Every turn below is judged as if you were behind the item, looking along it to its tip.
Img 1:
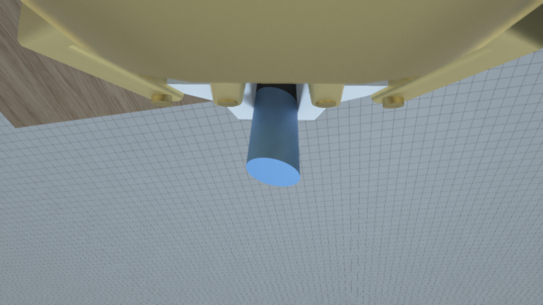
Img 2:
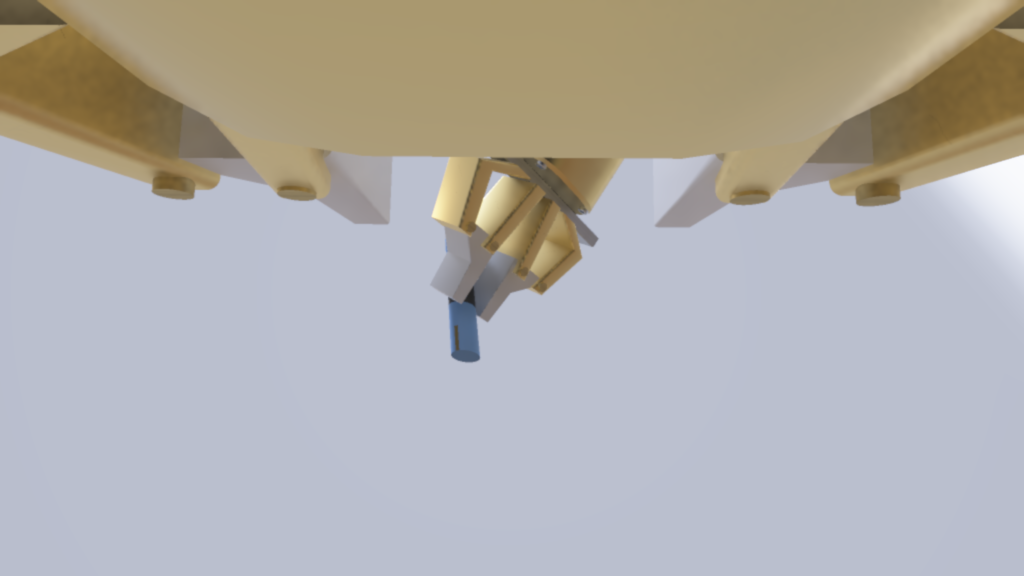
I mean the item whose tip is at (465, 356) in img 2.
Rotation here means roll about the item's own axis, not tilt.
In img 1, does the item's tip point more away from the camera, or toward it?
Away

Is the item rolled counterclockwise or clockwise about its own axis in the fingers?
Clockwise
